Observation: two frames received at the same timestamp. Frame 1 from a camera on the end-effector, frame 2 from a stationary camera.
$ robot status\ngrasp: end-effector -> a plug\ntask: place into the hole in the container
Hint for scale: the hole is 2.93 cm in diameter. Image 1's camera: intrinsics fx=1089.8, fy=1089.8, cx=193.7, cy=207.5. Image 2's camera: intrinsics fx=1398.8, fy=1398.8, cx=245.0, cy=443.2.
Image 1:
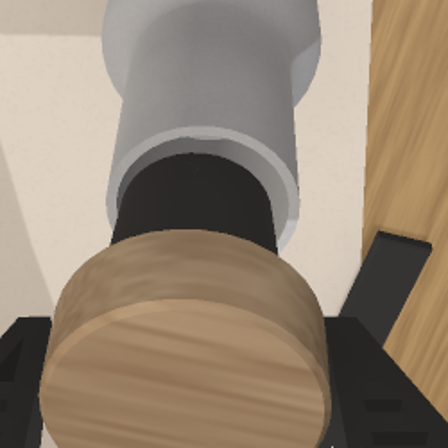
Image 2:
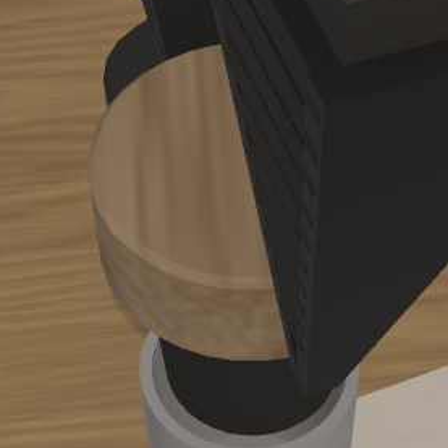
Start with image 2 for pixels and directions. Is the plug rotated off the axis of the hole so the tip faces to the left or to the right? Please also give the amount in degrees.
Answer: 0°
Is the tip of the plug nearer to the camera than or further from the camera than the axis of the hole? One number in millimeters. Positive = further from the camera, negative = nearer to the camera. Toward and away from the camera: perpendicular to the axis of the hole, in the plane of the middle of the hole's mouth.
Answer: -0.9
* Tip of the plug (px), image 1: (196, 215)
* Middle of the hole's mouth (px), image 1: (202, 208)
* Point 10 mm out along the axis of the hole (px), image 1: (200, 244)
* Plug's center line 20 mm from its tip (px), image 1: (191, 294)
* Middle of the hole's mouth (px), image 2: (249, 365)
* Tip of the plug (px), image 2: (251, 362)
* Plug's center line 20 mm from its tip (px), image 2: (251, 278)
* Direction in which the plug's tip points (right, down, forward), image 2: [0.01, 0.51, 0.86]
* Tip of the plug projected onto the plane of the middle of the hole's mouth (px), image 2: (251, 370)
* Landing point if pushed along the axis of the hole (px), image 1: (196, 208)
